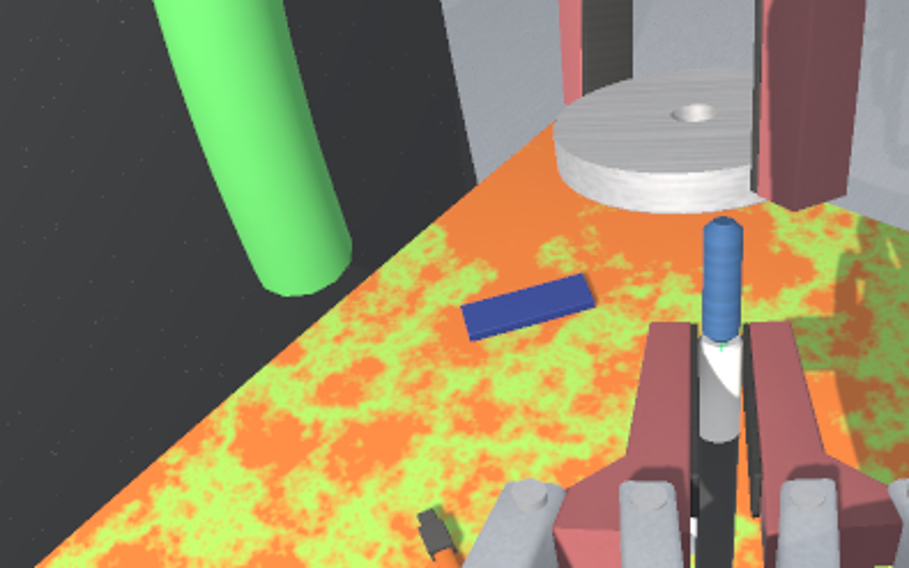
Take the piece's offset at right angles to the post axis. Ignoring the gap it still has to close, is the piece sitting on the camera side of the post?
Yes

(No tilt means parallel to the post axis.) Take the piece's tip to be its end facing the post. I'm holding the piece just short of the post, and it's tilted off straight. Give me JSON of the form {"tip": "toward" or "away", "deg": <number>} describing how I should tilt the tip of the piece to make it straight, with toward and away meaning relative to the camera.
{"tip": "toward", "deg": 5}

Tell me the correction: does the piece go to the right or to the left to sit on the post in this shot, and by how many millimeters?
To the right, 4 millimeters

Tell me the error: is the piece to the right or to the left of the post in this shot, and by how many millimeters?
To the left, 4 millimeters

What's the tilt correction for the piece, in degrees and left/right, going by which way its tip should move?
5° left

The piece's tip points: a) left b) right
b
